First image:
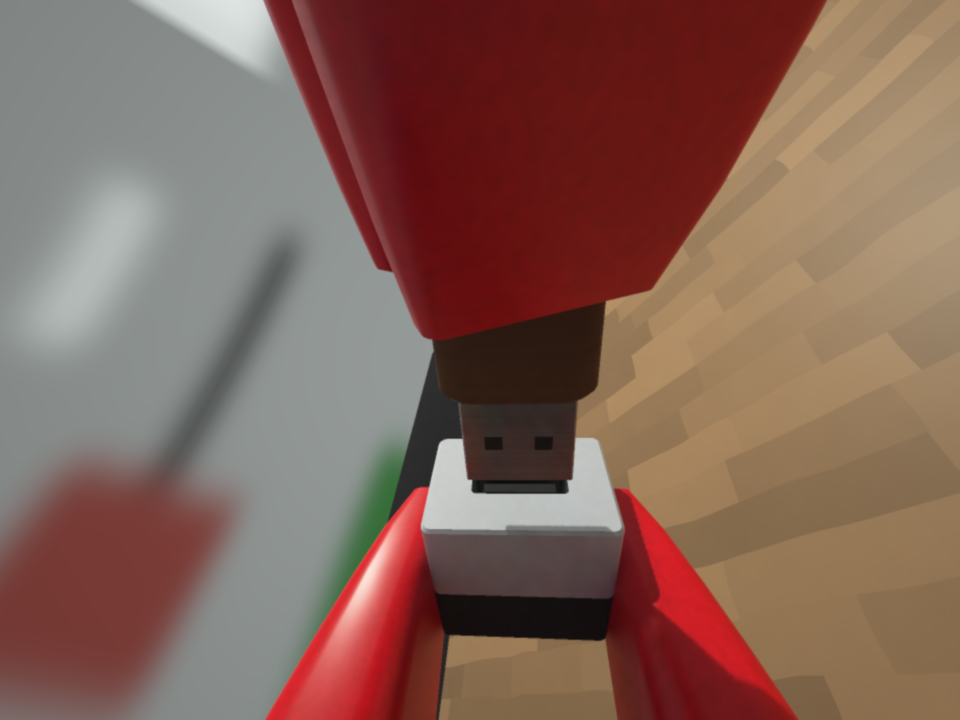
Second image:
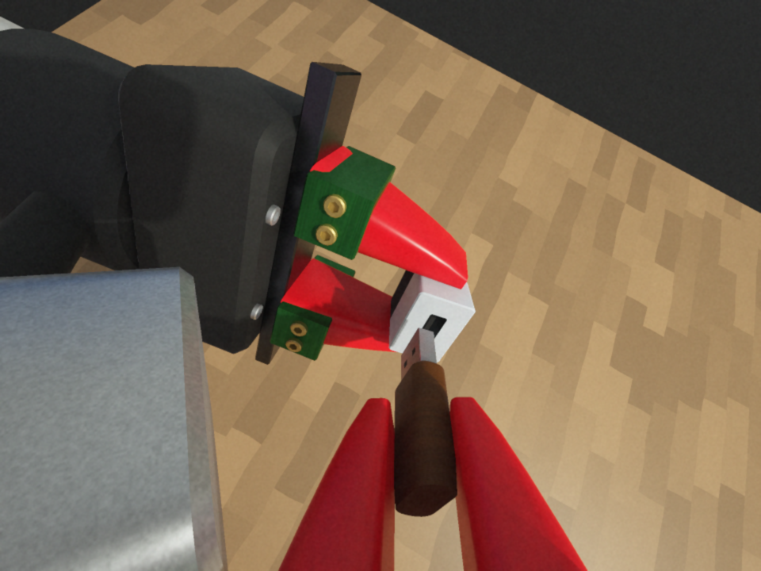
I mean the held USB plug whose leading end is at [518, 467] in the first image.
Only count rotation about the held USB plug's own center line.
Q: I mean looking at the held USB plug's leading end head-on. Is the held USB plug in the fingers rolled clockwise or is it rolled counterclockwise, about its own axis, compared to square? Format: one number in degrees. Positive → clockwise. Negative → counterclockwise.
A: -26
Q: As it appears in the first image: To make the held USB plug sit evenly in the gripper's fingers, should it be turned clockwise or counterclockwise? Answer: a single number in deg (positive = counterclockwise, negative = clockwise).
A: 26
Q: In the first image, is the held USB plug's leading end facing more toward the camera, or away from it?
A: away
